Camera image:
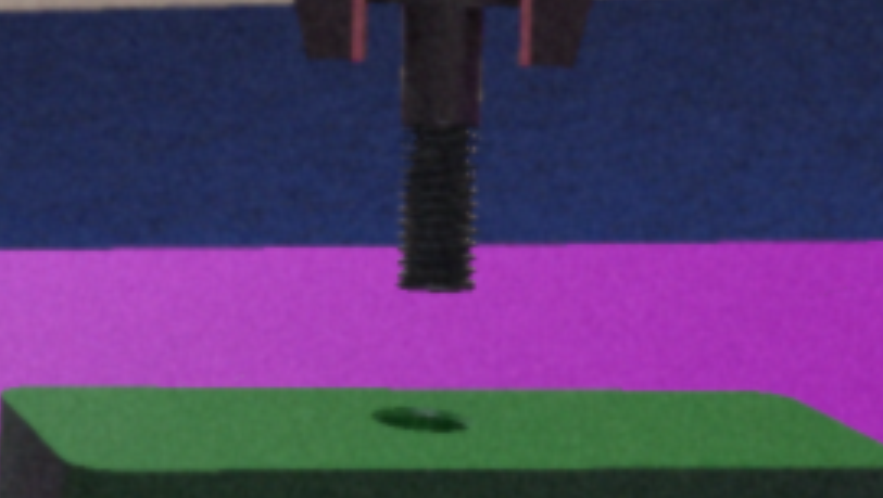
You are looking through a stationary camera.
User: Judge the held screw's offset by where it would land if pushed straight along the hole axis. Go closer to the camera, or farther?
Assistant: Farther.

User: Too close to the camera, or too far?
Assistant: Too close.

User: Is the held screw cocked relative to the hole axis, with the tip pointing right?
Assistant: Yes

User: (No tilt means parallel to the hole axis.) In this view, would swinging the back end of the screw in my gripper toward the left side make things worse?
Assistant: Yes
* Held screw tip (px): [436, 288]
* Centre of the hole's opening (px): [423, 419]
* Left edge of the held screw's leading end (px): [396, 287]
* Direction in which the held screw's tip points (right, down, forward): [-0.03, 1.00, 0.07]
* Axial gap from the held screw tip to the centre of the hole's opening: 14.2 mm
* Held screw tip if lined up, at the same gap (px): [436, 279]
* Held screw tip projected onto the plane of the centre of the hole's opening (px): [422, 431]
